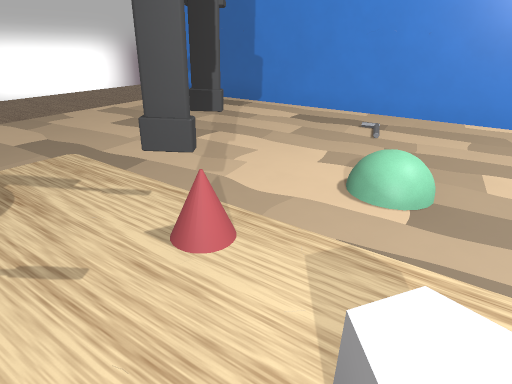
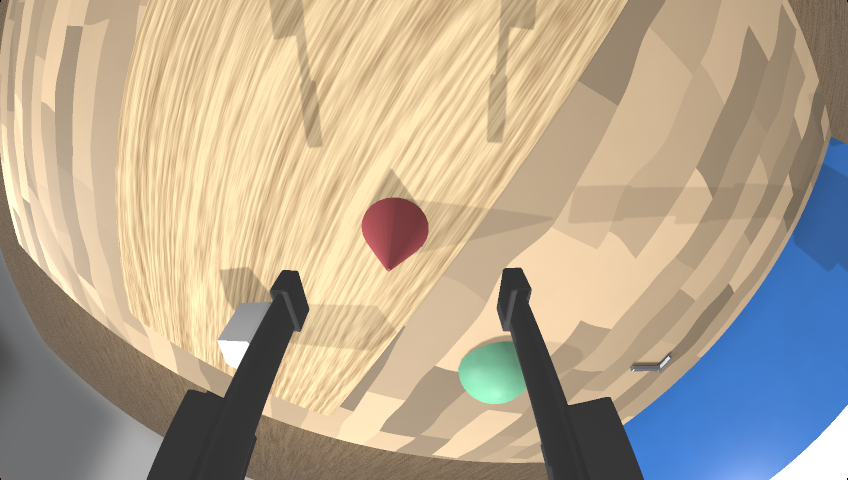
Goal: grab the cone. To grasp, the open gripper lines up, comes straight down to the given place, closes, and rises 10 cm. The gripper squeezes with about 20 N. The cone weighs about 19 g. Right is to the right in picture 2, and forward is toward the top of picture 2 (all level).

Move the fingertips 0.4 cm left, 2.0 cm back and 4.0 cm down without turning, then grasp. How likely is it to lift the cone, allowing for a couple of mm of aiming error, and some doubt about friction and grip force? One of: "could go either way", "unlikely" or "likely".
could go either way
